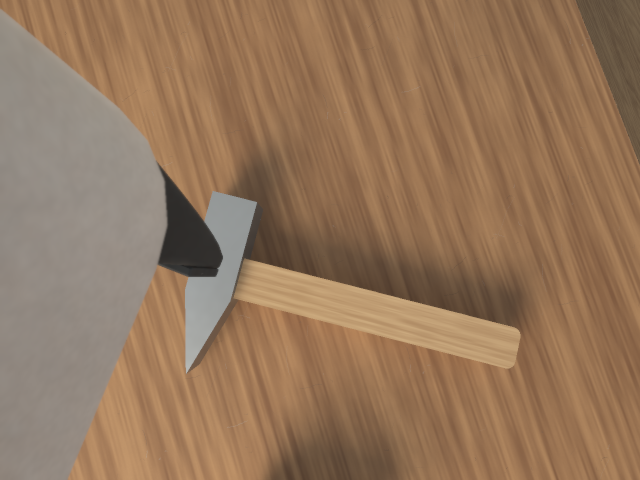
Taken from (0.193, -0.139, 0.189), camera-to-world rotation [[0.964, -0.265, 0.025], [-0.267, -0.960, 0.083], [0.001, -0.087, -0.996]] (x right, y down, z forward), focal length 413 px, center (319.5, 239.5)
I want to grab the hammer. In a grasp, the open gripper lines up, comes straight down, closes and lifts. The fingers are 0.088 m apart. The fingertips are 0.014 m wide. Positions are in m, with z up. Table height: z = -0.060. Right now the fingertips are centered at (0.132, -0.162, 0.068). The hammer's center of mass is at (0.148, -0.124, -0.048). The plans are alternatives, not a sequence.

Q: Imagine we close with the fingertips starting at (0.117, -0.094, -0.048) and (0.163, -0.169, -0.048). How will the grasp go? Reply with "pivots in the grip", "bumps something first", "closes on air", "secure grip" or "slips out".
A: secure grip

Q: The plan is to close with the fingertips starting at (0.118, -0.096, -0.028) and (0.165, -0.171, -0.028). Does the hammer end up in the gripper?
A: No

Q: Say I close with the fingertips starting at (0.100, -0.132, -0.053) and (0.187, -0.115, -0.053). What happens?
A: It's held firmly, and lifts cleanly.

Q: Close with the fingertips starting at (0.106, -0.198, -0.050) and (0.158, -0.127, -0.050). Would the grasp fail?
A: Yes
